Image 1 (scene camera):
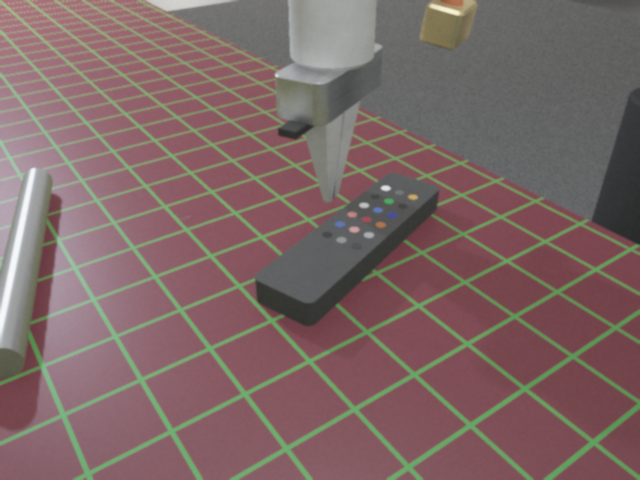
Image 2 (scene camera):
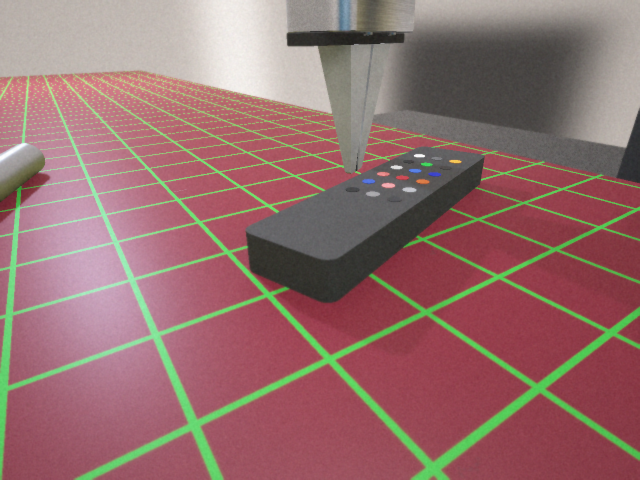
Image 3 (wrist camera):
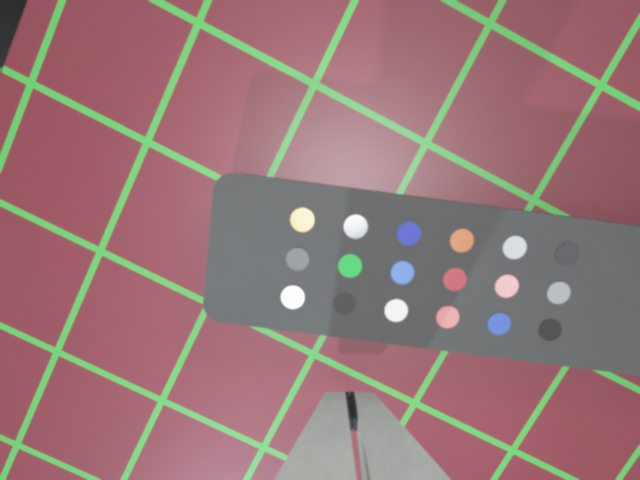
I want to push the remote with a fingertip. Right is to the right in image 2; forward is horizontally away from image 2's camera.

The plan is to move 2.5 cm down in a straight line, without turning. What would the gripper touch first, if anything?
The table
